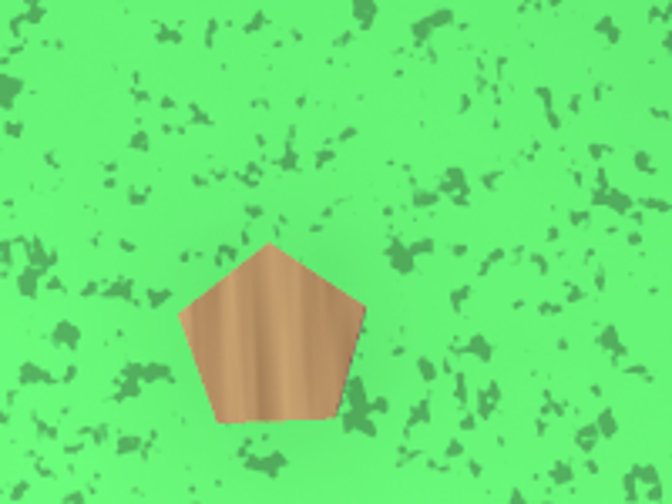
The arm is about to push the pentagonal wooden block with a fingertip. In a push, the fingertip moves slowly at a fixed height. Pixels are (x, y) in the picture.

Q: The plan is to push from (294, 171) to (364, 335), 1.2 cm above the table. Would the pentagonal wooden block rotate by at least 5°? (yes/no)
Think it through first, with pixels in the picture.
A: In the picture, it goes mostly down.
The center of mass is at (275, 342).
The push's line passes right of the center of mass.
Pushing down, right of the center of mass, turns it clockwise.
Answer: yes
